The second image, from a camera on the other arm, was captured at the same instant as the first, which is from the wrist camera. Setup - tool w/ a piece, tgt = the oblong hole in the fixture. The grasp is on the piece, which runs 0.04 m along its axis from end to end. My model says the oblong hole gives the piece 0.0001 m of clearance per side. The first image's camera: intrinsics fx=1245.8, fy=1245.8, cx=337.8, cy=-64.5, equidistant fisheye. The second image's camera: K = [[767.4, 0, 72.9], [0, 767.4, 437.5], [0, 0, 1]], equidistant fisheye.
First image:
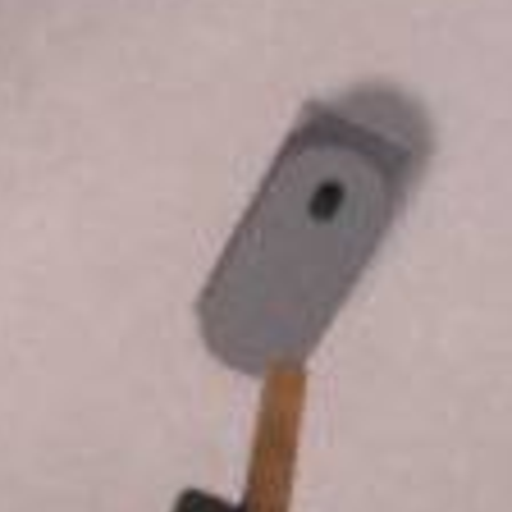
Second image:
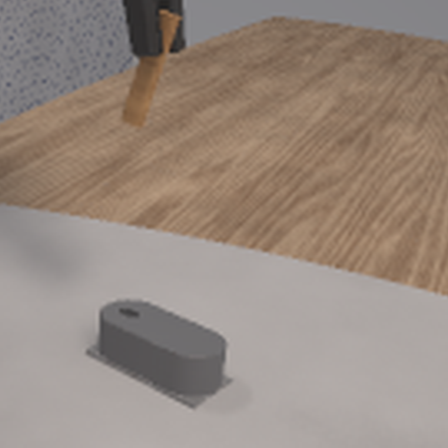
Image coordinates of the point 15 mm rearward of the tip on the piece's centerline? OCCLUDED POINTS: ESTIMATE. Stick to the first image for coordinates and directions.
(271, 461)
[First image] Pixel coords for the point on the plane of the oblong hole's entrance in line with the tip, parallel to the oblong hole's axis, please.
(312, 194)
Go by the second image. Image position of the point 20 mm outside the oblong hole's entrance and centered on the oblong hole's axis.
(131, 263)
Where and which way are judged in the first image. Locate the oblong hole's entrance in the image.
(326, 201)
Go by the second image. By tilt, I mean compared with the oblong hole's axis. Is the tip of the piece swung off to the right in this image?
No.
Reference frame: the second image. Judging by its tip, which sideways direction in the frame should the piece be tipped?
Right
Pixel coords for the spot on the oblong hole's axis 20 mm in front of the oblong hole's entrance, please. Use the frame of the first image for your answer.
(321, 241)
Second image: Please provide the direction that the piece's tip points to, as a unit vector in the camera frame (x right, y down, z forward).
[-0.26, 0.70, 0.66]
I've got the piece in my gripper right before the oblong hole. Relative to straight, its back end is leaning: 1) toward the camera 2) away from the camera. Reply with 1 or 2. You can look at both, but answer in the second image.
1
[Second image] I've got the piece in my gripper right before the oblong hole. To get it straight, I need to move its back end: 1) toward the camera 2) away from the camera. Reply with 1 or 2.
2
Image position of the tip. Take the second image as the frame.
(131, 122)
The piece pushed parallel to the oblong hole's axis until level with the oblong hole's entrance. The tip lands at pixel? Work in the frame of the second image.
(123, 315)
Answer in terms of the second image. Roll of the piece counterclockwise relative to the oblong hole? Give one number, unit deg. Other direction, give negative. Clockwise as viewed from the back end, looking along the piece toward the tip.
7
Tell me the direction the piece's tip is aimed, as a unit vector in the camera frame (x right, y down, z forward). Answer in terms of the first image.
[0.08, -0.42, 0.90]
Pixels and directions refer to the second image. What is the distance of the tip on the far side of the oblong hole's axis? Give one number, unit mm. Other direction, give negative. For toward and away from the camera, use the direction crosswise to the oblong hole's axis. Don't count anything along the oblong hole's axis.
-2.2
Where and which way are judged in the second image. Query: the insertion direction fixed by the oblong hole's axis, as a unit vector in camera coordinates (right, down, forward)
[-0.01, 0.82, 0.58]
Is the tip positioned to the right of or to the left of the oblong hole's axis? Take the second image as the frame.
left
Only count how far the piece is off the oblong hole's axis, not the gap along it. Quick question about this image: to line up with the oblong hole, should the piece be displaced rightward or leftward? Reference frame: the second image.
It should be displaced rightward.
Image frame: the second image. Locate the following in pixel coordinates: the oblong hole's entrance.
(129, 312)
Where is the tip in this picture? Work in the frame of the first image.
(285, 379)
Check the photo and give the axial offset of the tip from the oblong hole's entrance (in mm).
72.8
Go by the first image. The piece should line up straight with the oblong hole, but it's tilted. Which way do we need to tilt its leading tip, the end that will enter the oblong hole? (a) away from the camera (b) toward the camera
a
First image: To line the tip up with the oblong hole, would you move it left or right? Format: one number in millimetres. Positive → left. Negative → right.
-2.8
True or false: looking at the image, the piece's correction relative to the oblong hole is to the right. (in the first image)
True
